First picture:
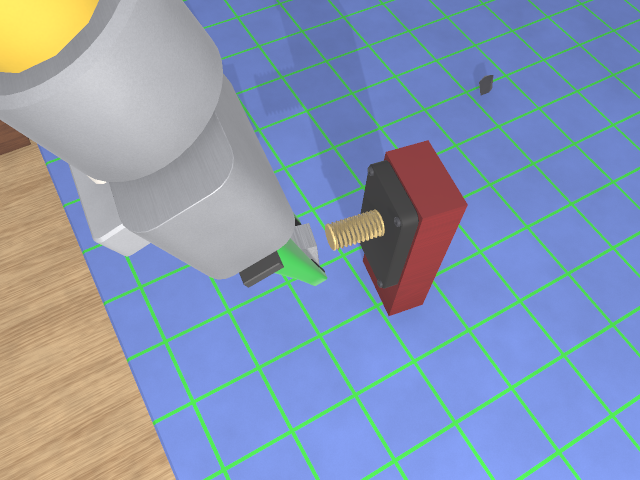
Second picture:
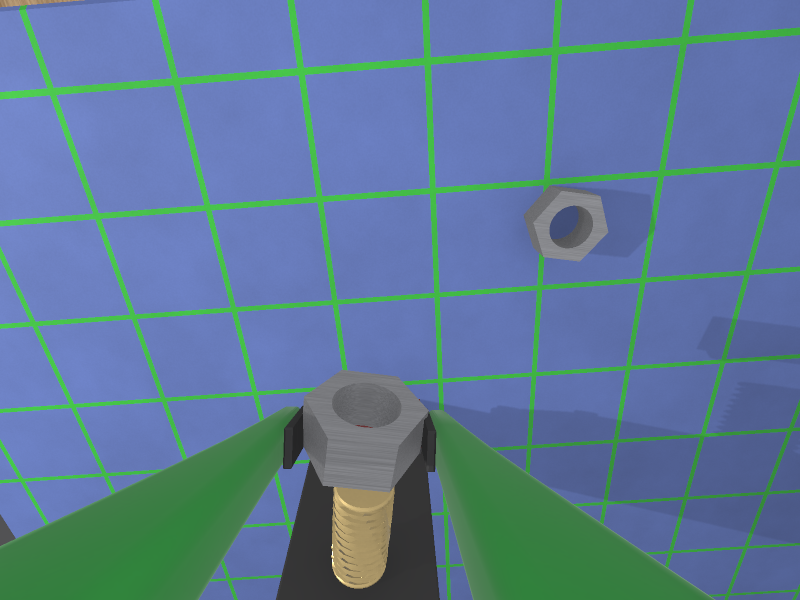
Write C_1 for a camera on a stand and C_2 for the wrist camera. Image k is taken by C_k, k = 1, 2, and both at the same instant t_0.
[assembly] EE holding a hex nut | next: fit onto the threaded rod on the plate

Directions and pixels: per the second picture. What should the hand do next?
Swing the hex nut's tail end 4° left, pivoting on its leading end. Shift the hex nut 2.0 mm right and 1.6 mm toward the camera. Then push it straight on.
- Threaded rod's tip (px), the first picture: [329, 237]
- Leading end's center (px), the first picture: [312, 246]
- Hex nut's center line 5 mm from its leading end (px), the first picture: [305, 248]
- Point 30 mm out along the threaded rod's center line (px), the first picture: [288, 250]
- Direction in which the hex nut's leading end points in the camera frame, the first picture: [0.96, -0.23, 0.19]
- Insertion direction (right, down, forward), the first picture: [0.93, -0.28, 0.22]
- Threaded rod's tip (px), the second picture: [364, 483]
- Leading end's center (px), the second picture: [360, 447]
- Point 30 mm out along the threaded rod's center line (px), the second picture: [369, 407]
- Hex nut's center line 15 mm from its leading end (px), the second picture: [366, 409]
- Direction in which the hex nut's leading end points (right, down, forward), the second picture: [-0.15, 0.91, 0.40]
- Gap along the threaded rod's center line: 13.3 mm
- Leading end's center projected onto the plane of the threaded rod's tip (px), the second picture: [358, 479]
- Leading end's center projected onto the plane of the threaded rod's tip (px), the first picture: [330, 241]
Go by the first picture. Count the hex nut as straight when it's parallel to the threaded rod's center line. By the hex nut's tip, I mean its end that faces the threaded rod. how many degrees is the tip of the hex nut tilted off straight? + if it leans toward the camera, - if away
+2°
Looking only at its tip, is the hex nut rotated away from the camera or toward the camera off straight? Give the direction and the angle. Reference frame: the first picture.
Toward the camera, 2°
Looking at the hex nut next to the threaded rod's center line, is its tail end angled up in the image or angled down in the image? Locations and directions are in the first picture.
Up
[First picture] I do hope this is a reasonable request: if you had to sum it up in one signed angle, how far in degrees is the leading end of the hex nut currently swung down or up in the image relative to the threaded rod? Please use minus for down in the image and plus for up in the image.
-4°
